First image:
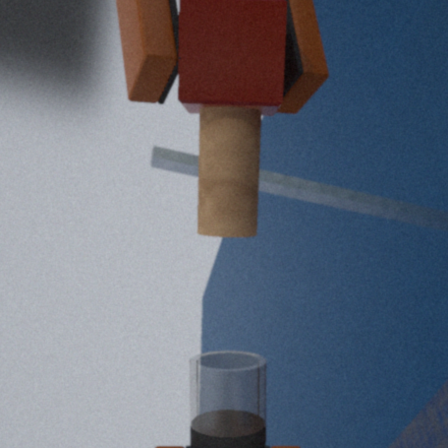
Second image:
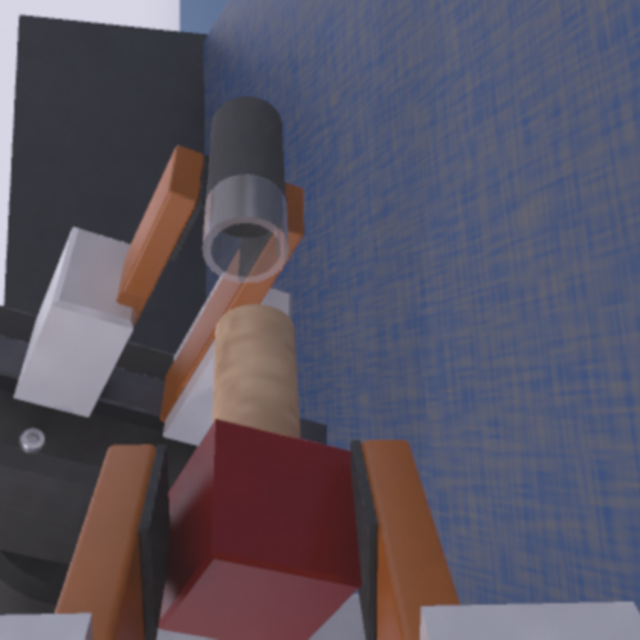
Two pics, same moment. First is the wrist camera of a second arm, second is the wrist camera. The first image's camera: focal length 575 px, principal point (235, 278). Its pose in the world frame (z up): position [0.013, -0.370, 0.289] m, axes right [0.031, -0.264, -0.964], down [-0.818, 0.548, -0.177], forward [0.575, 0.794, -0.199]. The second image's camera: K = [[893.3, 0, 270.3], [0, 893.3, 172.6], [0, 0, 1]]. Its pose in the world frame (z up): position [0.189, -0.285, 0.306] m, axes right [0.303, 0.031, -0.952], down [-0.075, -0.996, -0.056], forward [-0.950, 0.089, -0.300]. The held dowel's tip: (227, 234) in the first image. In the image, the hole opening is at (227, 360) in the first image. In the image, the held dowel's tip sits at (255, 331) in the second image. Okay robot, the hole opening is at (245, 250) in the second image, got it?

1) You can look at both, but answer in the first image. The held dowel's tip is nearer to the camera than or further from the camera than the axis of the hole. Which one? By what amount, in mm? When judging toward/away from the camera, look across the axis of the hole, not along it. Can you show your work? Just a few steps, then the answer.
The first image: tip at (227, 234), hole at (227, 360)
The second image: tip at (255, 331), hole at (245, 250)
Let g be the gap along the axis, d the offset away from the first image's camera, and s the offset to the right in the first image
s ≈ -0.1 mm
In the first image it looks 21.5 mm out along the axis: 0.97 g + 0.26 d = 21.5
In the second image it looks 10.5 mm out along the axis: 0.64 g - 0.72 d + 0.28 s = 10.5
Solving: g = 21.1 mm, d = 4.1 mm
So: further, 4.1 mm
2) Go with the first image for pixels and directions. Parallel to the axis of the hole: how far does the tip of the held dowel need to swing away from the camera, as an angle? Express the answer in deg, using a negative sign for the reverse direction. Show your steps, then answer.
If it were straight, the held dowel would be seen about 88° from end-on
It's seen about 84° from end-on
Its rear end leans 88 - 84 = 4° nearer to the camera, so its tip points further from the camera
So: -4
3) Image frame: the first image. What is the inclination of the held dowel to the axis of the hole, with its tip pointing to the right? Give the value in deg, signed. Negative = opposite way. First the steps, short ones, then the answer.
Tip at (227, 234)
30 mm back along its center line: (232, 49)
If it were straight, that would be at (226, 52)
The difference has a component of 5.6 px to the right
At about 6.09 px/mm, that's 5.6 / 6.09 = 0.9 mm
Its rear end leans asin(0.9 / 30) = 2° that way, so its tip points to the left
So: -2
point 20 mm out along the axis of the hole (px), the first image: (227, 242)
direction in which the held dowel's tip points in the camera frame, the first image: [-0.03, 0.98, 0.18]
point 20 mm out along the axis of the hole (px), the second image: (244, 346)
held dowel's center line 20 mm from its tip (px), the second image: (256, 467)
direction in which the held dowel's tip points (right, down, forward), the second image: [-0.02, -0.62, 0.78]
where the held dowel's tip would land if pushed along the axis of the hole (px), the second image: (255, 230)
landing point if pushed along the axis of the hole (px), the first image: (227, 354)
